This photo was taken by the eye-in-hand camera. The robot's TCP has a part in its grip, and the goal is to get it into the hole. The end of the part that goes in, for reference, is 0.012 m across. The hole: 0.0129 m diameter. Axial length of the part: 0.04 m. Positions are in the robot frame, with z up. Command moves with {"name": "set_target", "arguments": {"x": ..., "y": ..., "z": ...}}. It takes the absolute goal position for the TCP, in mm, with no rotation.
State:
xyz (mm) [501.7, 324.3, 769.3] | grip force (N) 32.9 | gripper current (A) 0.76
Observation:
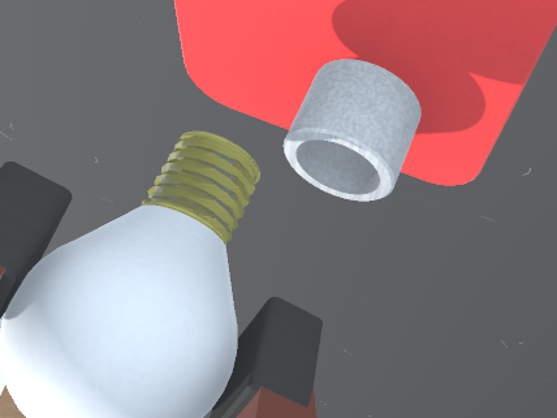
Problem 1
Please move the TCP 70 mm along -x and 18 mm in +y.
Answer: {"name": "set_target", "arguments": {"x": 431.7, "y": 342.3, "z": 769.3}}
